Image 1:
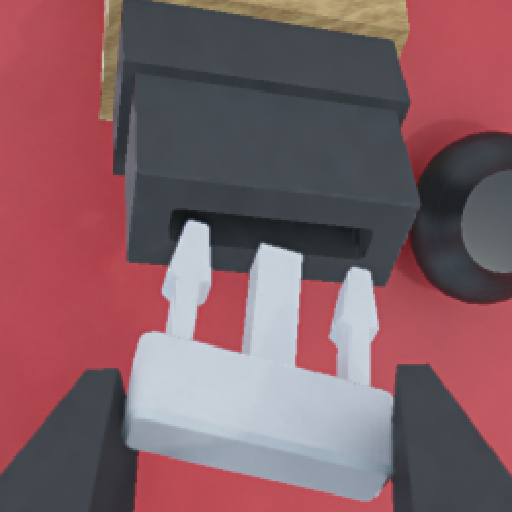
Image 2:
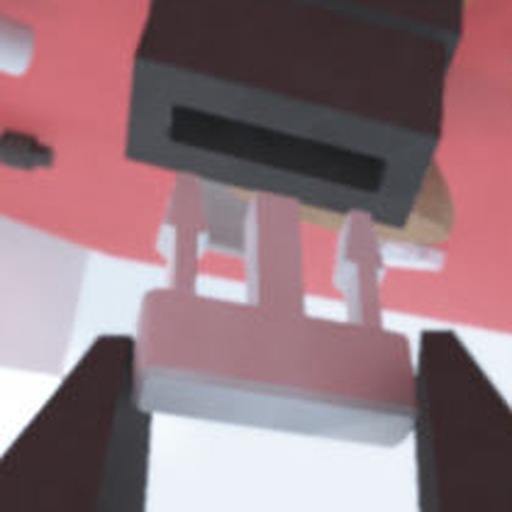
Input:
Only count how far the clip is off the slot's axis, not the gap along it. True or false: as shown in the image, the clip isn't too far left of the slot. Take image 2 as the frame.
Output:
True
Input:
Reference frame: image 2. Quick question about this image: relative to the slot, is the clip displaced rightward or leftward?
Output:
It's displaced rightward.
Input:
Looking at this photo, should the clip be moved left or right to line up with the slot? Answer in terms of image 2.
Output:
It should be moved left.
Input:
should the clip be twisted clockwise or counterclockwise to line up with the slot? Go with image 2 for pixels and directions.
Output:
counterclockwise
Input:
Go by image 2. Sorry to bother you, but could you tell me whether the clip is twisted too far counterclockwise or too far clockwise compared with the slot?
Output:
Clockwise
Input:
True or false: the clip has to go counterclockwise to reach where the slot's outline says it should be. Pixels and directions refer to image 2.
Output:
True.
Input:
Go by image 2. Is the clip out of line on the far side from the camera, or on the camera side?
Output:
On the far side from the camera, 3.2 mm.
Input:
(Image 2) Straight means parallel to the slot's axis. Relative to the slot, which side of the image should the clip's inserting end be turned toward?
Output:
Right
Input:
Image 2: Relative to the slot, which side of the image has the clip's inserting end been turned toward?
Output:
Left
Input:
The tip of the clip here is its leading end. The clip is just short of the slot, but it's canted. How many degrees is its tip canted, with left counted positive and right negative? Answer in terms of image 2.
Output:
+9°
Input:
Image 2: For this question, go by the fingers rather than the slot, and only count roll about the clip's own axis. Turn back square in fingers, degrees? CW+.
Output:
-20°
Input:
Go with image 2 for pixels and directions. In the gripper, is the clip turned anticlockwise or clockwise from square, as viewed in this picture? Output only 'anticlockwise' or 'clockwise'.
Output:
clockwise
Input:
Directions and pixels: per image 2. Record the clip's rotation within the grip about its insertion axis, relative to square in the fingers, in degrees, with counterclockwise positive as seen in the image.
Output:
-20°
